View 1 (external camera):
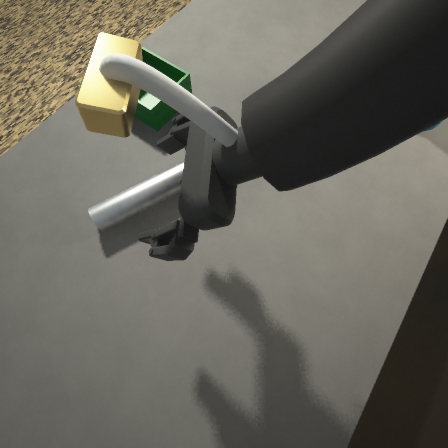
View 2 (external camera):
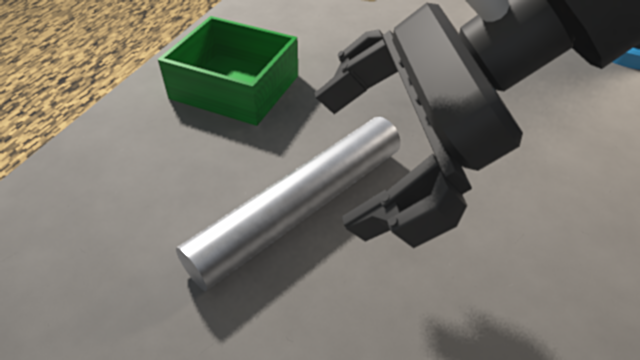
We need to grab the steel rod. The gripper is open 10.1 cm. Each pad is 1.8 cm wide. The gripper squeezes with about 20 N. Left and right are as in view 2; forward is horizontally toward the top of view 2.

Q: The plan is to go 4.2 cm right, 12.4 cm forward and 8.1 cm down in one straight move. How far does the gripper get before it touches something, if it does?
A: All the way
